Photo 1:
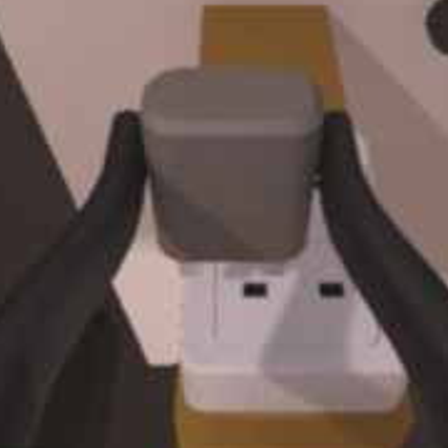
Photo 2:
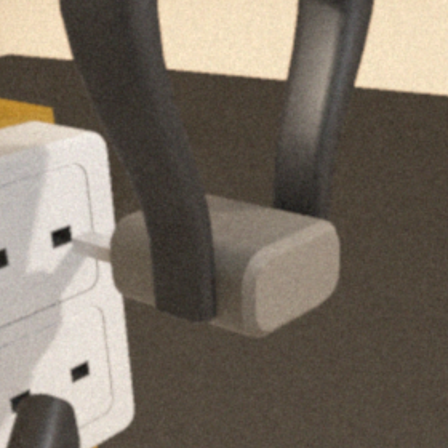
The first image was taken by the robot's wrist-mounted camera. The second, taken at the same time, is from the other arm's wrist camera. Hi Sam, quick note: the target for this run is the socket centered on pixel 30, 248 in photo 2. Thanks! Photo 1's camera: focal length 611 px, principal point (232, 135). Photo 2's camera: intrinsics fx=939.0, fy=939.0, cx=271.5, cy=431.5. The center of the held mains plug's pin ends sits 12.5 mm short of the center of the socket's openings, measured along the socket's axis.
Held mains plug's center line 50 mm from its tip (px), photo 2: (257, 269)
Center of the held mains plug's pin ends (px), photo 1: (232, 271)
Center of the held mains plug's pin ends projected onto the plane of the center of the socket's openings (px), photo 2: (78, 221)
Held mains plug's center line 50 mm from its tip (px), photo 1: (232, 137)
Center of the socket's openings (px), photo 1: (293, 289)
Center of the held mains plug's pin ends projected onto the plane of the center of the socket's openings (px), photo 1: (232, 296)
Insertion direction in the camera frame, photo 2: [-0.80, -0.30, 0.53]
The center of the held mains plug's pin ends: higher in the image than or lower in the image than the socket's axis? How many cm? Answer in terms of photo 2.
Higher, 1.0 cm
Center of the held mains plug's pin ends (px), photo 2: (110, 229)
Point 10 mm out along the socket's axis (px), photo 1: (295, 269)
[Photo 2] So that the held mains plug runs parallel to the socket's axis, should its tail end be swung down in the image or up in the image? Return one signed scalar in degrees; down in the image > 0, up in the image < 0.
0
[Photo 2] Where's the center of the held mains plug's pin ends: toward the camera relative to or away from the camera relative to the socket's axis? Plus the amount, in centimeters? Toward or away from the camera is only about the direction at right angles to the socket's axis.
Away, 1.4 cm
